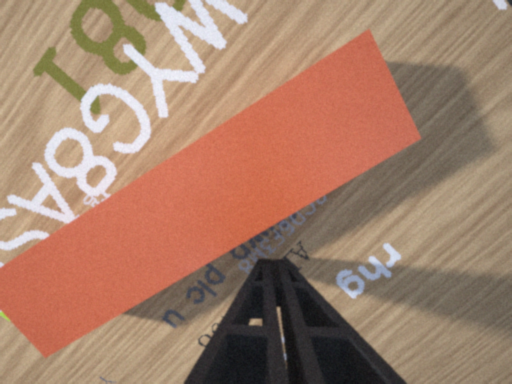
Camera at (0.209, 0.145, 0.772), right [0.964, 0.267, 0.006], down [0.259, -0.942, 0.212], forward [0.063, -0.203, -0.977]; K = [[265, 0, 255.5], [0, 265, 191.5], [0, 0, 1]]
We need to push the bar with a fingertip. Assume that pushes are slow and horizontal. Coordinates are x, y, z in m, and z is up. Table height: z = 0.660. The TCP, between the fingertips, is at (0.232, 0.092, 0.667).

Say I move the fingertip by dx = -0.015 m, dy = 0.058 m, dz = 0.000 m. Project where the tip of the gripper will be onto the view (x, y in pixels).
(277, 126)

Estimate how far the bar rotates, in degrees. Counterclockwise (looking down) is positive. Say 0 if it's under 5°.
24

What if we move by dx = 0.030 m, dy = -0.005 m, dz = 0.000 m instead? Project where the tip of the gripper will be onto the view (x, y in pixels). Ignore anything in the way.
(334, 293)
